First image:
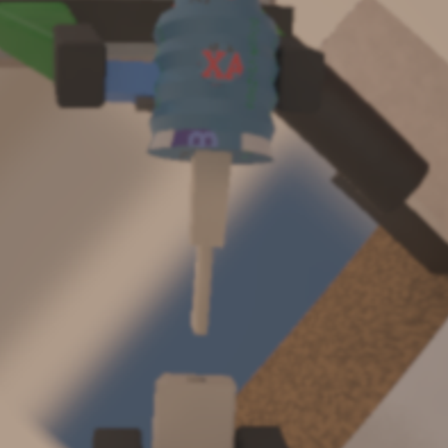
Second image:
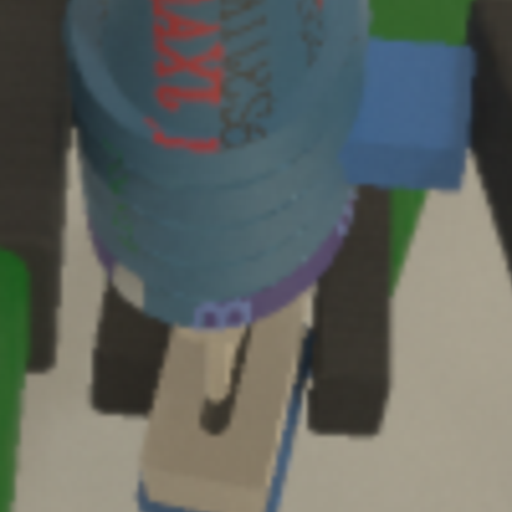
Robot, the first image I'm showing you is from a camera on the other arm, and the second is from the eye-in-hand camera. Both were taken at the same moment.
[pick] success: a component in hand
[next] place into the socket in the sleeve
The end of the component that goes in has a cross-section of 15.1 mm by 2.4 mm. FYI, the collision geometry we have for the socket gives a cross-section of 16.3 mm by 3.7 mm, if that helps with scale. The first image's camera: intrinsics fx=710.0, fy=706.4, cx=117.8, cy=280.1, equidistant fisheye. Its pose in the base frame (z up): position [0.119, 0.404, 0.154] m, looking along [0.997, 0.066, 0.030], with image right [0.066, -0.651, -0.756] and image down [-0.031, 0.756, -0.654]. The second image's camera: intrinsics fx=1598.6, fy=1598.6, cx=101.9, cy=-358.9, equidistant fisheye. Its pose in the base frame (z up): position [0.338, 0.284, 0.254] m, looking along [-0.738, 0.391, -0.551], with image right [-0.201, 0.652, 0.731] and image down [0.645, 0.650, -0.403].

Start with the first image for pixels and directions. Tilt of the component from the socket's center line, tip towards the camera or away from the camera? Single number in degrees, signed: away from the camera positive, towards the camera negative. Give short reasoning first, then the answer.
If it were straight, the component would be seen about 90° from end-on
It's seen about 82° from end-on
Its tail end leans 90 - 82 = 8° towards the camera, so its tip points away from the camera
So: 8

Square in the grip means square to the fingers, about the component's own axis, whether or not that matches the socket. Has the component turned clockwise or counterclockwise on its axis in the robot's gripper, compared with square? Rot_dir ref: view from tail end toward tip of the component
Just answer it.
clockwise

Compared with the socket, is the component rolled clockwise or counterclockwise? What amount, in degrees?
4 degrees counterclockwise

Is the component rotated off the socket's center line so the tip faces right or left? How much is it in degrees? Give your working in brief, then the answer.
Tip at x=198, y=329
50 mm back along its center line: x=214, y=85
If it were straight, that would be at x=205, y=93
The difference has a component of 7.9 px right
At about 4.8 px/mm, that's 7.9 / 4.8 = 1.6 mm
Its tail end leans asin(1.6 / 50) = 2° that way, so its tip points left
So: 2 degrees left
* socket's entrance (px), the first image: x=196, y=379
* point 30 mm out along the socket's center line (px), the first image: x=202, y=233
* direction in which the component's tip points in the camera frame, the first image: [-0.06, 1.00, 0.08]
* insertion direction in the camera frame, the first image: [-0.04, 1.00, -0.06]
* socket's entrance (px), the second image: x=226, y=371
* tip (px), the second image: x=225, y=345
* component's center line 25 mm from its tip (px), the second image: x=222, y=235
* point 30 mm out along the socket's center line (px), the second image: x=224, y=284
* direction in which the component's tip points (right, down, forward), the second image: [0.07, 0.79, 0.61]
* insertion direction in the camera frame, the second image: [0.07, 0.69, 0.72]
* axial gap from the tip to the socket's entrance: 10.3 mm
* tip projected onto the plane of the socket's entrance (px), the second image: x=226, y=372
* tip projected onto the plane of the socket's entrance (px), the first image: x=196, y=379
